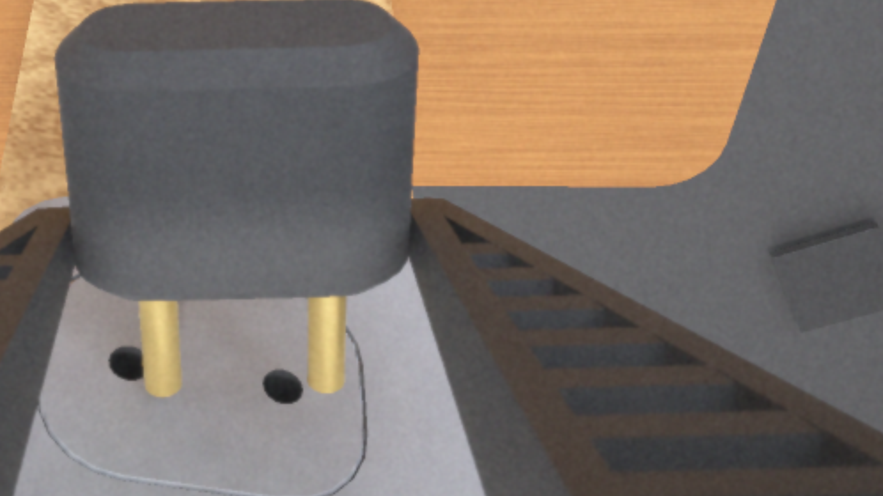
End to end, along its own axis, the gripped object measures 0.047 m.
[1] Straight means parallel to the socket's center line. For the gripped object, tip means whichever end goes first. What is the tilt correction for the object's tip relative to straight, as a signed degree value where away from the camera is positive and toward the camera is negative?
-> +9.9°
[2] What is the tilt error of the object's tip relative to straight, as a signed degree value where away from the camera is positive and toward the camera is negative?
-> -9.9°
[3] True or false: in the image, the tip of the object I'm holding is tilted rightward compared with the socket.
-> True
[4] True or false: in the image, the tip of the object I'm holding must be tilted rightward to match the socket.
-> False
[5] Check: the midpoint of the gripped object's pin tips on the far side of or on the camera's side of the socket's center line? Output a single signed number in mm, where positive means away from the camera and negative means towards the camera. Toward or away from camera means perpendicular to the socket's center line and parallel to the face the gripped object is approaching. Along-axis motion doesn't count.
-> -2.8
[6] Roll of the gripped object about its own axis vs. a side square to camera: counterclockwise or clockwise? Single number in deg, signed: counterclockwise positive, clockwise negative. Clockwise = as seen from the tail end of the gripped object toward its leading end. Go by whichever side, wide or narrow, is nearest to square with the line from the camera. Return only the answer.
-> 0.0
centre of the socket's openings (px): (206, 375)
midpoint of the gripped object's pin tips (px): (244, 386)
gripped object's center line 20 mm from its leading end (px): (241, 244)
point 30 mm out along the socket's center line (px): (267, 210)
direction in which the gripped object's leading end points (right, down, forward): [0.03, 0.86, 0.51]
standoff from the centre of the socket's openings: 4.3 mm
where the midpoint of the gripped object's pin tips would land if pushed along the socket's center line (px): (236, 406)
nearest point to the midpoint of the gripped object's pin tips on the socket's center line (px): (214, 354)
